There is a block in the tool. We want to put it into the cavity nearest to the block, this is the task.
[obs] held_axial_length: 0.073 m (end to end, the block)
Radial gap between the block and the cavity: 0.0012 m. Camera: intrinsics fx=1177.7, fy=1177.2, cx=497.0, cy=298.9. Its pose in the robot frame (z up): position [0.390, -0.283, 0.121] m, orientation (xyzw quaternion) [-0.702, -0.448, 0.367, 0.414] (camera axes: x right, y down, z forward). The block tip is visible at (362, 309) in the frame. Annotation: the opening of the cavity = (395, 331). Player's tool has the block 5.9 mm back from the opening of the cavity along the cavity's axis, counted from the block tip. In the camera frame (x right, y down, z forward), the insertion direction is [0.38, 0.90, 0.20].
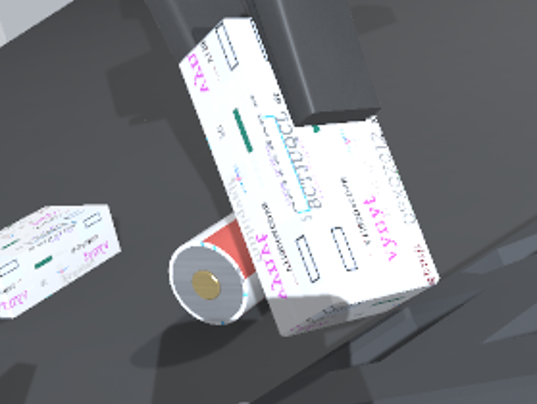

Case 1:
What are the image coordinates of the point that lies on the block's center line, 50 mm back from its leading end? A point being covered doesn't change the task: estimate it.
(290, 121)

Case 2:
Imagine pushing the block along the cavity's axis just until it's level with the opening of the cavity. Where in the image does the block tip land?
(372, 331)

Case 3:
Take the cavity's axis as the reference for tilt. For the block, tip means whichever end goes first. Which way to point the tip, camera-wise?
Away from the camera.

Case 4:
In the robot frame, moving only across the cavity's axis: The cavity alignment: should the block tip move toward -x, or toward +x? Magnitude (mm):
Unclear from this view: probably between 4.0 mm +x and 14.0 mm +x. I'd look again from closer, or from another side.

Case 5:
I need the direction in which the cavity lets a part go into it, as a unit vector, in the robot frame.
[0.25, 0.18, -0.95]

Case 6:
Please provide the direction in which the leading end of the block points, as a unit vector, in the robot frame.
[0.52, 0.08, -0.85]

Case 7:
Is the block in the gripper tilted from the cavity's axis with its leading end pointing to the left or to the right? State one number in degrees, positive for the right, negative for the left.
-3

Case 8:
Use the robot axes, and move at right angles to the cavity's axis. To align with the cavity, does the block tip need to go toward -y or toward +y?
+y

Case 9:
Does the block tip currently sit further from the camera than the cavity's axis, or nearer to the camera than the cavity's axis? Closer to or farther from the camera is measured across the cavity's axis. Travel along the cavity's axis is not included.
Further

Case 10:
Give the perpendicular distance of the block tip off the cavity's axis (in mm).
12.9 mm
